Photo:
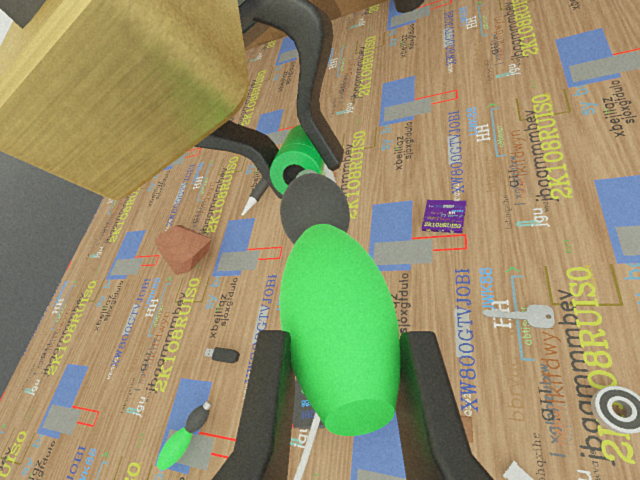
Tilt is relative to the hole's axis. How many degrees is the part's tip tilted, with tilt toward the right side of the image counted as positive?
-12°

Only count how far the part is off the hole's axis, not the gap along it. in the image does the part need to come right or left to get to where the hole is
left

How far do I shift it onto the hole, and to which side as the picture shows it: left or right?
4.0 mm to the left

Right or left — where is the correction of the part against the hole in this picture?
Left

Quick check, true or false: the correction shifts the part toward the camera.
False

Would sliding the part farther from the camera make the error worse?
No
